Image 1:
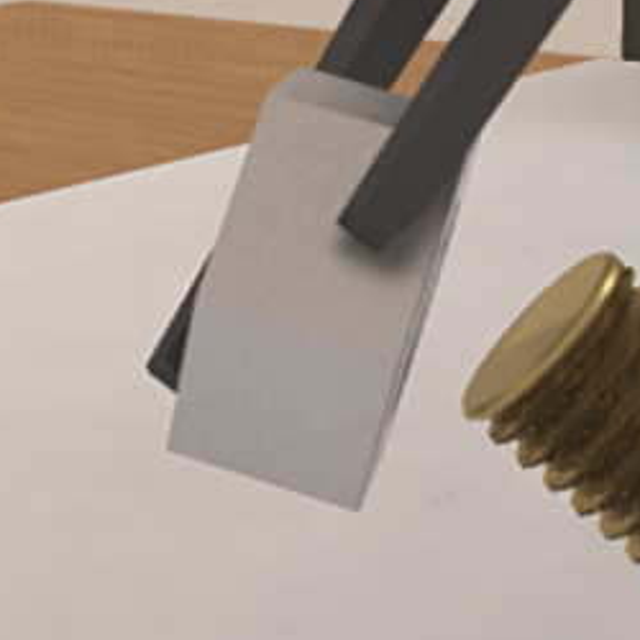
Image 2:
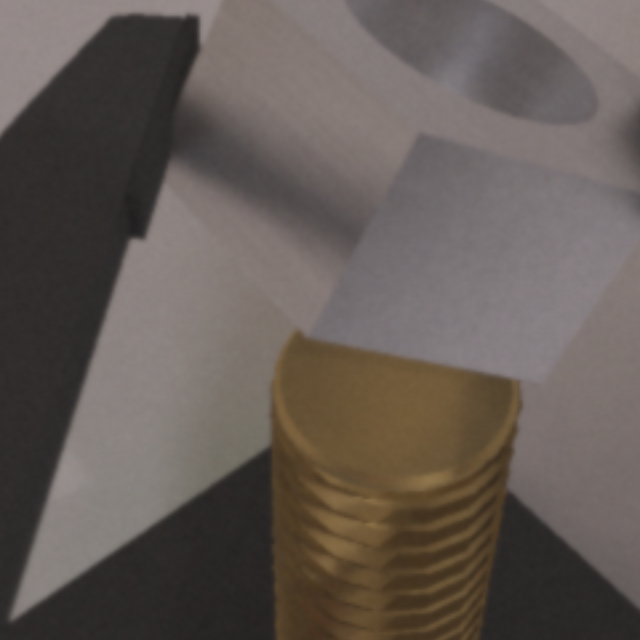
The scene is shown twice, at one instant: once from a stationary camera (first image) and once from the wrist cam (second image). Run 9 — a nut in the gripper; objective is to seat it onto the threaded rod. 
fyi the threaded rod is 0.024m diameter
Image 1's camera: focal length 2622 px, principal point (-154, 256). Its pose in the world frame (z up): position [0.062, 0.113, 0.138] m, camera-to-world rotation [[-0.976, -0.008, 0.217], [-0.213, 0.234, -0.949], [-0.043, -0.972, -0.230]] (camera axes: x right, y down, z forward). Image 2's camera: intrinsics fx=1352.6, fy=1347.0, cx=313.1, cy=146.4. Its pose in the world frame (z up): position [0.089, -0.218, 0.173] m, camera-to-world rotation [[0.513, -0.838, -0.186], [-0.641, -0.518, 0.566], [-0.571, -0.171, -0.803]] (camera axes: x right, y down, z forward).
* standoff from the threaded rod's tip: 11 mm
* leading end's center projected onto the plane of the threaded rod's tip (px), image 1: (506, 382)
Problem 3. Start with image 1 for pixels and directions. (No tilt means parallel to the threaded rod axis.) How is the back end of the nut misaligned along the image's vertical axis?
Tilted down
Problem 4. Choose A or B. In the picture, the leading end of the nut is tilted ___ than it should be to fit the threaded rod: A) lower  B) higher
B
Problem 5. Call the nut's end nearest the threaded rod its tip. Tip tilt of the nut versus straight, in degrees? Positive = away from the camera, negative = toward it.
-11°
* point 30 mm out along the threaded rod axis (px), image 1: (315, 145)
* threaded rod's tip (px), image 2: (396, 378)
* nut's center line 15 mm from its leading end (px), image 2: (443, 92)
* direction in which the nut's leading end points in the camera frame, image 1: [0.93, 0.29, -0.24]
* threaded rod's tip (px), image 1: (532, 330)
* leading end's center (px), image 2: (372, 223)
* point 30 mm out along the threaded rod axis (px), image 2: (413, 140)
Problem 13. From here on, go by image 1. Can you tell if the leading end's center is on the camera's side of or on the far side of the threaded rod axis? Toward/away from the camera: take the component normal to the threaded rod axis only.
camera's side
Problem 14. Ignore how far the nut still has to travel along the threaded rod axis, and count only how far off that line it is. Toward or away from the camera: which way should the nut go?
Away from the camera
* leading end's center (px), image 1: (424, 312)
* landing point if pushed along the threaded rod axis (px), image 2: (368, 302)
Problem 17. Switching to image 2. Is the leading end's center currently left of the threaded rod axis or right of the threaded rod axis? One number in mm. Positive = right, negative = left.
-3
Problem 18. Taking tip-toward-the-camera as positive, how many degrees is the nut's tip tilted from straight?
15 degrees
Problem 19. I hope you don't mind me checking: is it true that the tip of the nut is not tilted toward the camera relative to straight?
No
